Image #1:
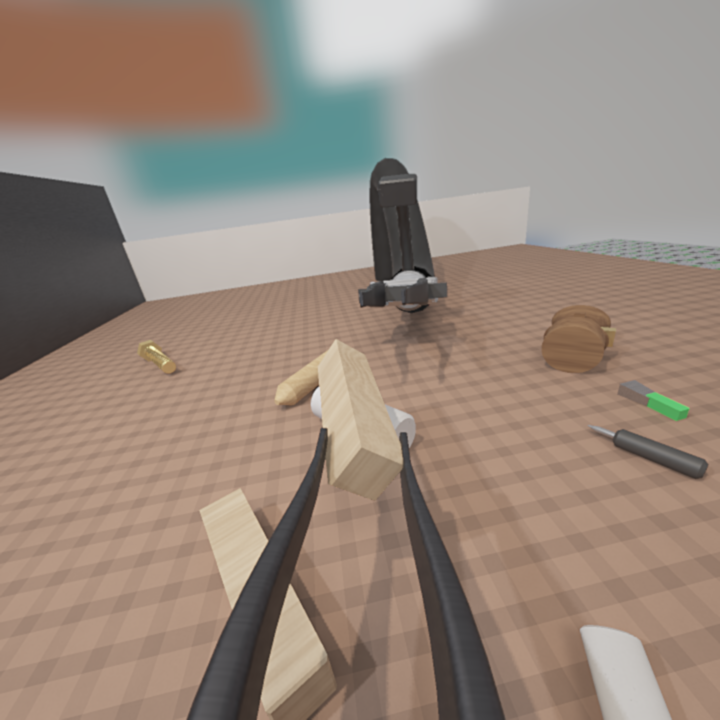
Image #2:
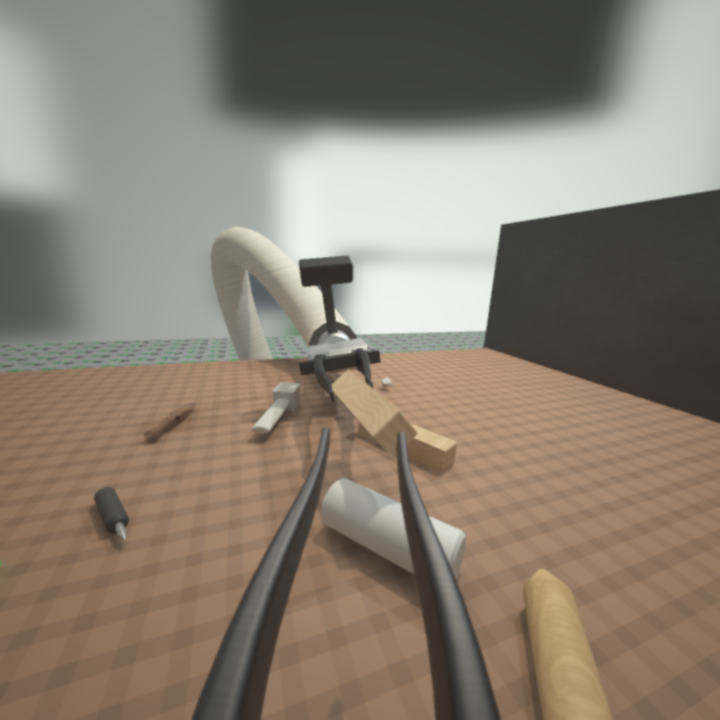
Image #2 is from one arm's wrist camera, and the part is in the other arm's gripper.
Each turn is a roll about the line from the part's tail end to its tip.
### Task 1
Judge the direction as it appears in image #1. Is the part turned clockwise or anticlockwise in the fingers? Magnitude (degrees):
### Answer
31.6° clockwise

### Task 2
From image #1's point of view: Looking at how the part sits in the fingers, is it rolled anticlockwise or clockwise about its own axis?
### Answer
clockwise
